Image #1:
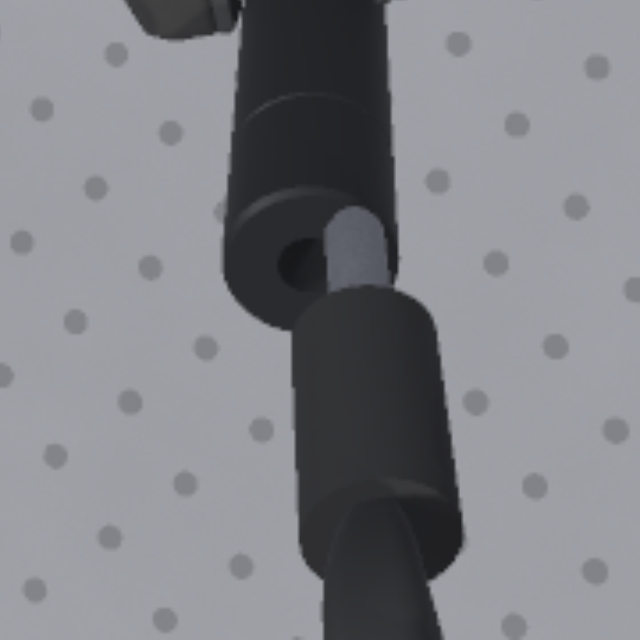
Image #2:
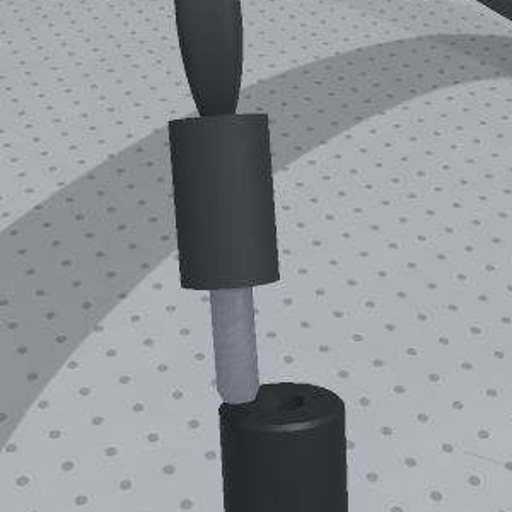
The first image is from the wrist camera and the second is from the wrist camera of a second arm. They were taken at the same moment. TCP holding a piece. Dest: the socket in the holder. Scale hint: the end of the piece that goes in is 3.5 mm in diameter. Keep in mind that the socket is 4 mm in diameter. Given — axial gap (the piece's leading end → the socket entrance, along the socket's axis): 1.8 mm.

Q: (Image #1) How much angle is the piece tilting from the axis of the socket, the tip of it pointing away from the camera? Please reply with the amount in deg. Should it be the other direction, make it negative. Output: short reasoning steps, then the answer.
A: If it were straight, the piece would be seen about 35° from end-on
It's seen about 41° from end-on
Its tail end leans 41 - 35 = 6° farther from the camera, so its tip points closer to the camera
Answer: -6
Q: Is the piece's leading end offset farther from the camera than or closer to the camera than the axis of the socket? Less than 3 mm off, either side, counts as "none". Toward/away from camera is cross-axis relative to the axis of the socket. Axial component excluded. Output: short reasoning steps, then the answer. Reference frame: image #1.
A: Image #1: tip at (353, 223), socket at (310, 265)
Image #2: tip at (239, 399), socket at (281, 402)
Let g be the gap along the axis, d the offset away from image #1's camera, and s the offset to the right in image #1
s ≈ 2.6 mm
In image #1 it looks -2.4 mm out along the axis: 0.59 g + 0.8 d - 0.01 s = -2.4
In image #2 it looks 0.4 mm out along the axis: 0.94 g + 0.34 d + 0.07 s = 0.4
Solving: g = 1.8 mm, d = -4.3 mm
Answer: closer
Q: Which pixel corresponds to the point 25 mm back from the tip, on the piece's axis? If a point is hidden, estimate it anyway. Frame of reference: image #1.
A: (384, 569)
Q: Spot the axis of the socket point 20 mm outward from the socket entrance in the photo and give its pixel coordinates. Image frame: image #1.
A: (306, 502)
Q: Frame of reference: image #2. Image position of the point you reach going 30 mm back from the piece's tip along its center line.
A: (211, 31)
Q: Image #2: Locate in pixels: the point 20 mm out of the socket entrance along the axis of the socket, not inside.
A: (271, 172)
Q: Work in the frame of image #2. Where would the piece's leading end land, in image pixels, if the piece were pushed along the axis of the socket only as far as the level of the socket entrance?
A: (240, 419)
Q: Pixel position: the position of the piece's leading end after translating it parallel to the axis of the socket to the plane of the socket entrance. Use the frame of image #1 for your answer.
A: (353, 206)
